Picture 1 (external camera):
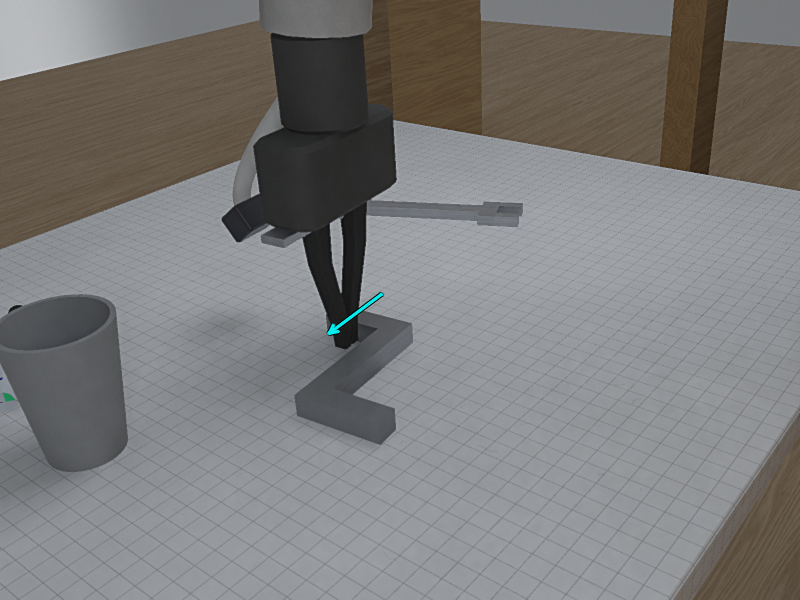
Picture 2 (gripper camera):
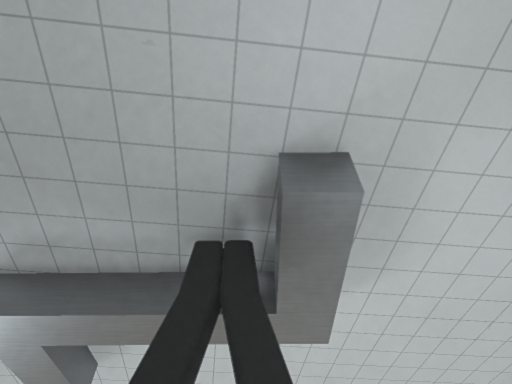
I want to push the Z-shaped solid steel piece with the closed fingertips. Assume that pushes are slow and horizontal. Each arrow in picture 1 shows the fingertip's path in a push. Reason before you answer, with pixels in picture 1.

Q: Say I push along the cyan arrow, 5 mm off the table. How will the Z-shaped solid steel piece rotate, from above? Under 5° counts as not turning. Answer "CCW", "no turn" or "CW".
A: Center of mass: [357, 366]
Path: [381, 294] to [329, 333]
Looking along the push, its line passes 52 mm right of the center of mass.
Pushing on the right turns it counterclockwise.
Answer: CCW
